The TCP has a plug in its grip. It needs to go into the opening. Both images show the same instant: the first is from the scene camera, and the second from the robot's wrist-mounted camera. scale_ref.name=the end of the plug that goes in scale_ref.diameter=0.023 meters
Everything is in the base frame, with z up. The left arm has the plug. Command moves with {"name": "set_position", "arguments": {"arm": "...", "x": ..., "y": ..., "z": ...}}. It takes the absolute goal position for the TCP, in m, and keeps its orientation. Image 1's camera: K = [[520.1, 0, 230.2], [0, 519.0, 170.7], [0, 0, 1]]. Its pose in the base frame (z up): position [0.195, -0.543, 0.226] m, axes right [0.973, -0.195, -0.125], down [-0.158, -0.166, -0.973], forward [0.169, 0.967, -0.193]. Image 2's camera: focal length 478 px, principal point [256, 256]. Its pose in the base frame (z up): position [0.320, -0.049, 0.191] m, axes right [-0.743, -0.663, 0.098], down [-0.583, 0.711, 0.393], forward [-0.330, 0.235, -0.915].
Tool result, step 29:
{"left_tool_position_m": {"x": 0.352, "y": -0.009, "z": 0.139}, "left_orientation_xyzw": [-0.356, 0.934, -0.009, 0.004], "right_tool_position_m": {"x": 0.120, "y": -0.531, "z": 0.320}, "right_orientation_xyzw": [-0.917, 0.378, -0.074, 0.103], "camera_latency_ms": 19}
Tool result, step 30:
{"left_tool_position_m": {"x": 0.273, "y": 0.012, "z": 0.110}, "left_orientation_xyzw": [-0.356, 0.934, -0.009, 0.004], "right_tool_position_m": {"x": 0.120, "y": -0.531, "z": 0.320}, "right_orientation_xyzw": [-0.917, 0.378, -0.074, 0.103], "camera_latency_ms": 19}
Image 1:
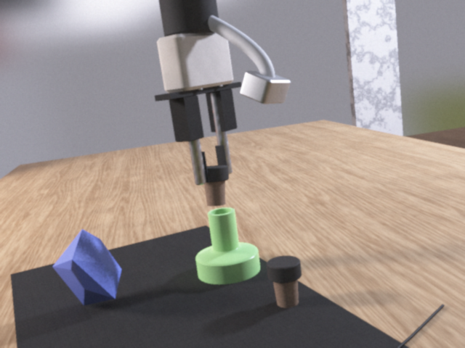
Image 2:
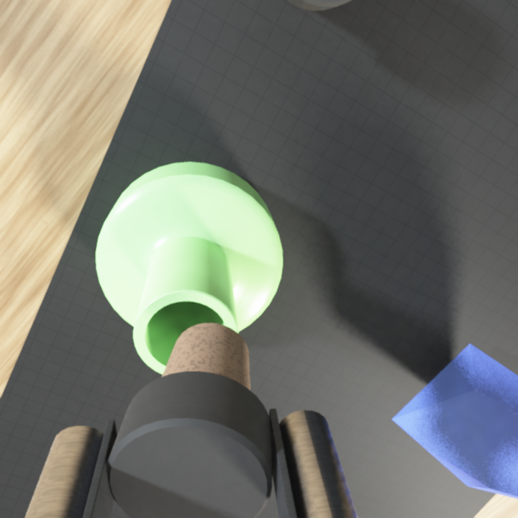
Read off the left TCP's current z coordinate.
0.110 m
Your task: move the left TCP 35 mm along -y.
{"name": "set_position", "arguments": {"arm": "left", "x": 0.273, "y": -0.023, "z": 0.110}}
